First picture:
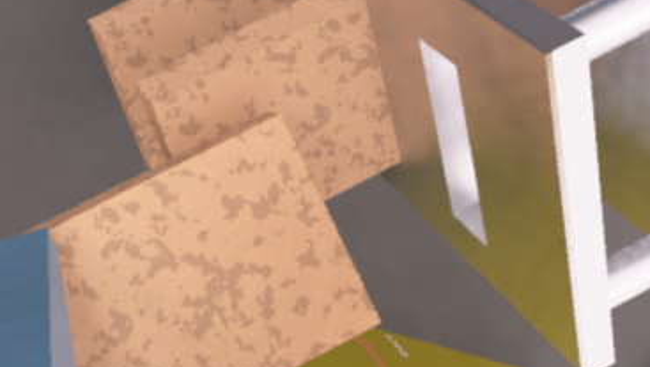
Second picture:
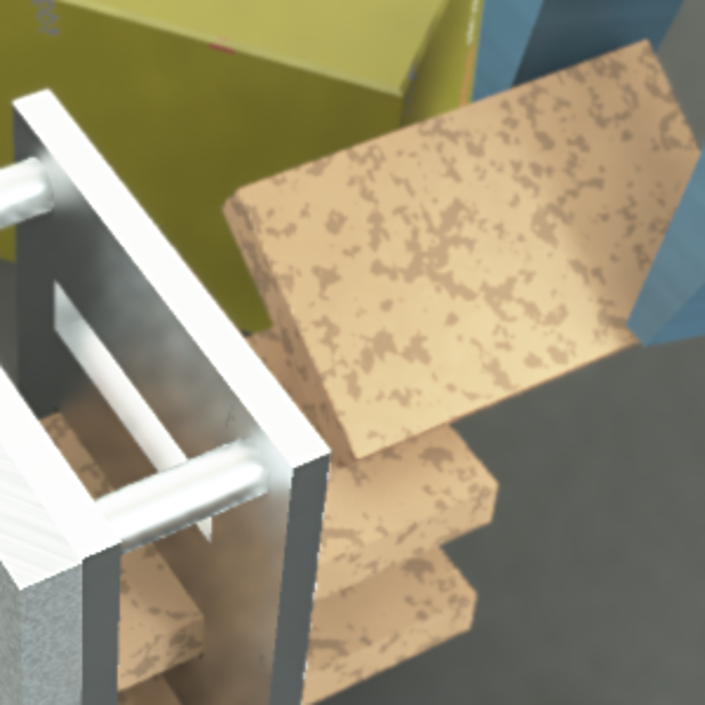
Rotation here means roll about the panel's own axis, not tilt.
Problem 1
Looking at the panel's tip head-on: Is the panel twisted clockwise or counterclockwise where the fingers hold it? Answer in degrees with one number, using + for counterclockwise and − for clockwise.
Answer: -30.9
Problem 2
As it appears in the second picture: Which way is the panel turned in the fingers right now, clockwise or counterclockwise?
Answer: Clockwise
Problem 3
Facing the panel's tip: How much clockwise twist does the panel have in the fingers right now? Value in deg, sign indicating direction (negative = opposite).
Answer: 30.9
